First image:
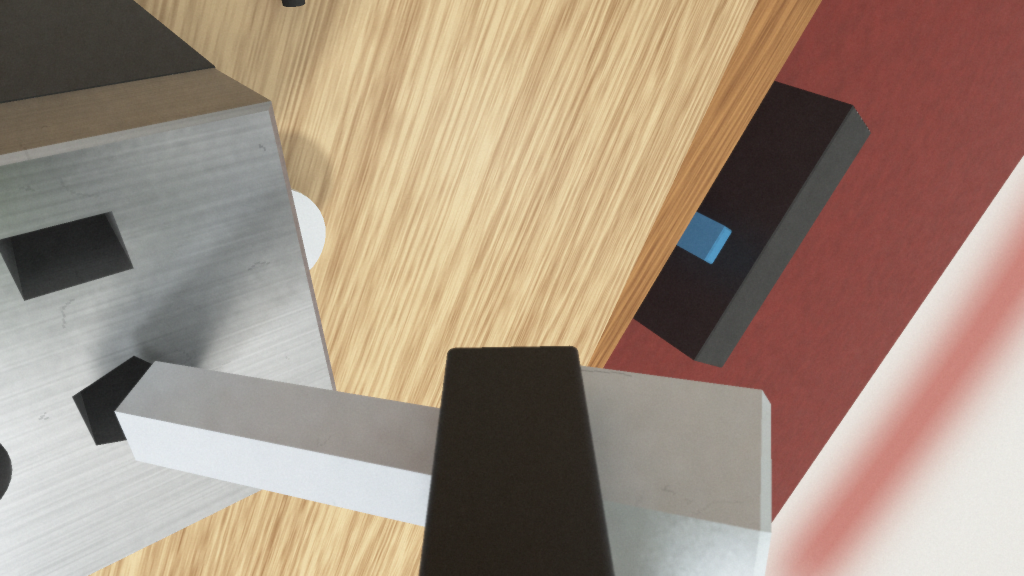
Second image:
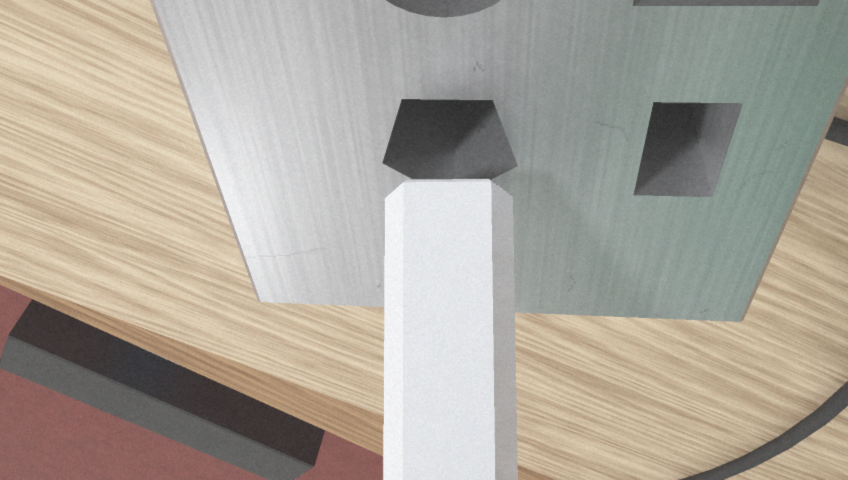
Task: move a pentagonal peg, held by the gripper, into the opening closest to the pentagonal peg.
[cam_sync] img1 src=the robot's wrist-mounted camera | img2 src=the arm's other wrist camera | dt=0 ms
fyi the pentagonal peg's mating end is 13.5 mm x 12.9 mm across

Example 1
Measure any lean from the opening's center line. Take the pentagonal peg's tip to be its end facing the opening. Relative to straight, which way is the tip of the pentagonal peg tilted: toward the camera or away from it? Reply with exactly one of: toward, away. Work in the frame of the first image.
away

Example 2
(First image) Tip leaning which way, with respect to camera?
Away from the camera.

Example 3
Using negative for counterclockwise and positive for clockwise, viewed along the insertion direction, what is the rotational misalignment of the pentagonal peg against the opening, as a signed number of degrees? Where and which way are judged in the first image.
+2°

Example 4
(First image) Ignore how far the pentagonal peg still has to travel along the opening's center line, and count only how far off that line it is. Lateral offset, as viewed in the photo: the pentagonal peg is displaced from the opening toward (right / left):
Right

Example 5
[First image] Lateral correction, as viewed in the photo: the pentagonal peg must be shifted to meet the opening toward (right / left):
Left

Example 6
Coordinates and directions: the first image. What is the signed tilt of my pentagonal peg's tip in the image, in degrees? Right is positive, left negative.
-35°

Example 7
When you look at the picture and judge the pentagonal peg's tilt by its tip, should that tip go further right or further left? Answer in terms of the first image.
The tip should go further right.

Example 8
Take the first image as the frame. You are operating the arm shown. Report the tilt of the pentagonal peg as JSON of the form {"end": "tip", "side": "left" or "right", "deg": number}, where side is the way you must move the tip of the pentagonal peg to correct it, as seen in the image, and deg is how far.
{"end": "tip", "side": "right", "deg": 35}
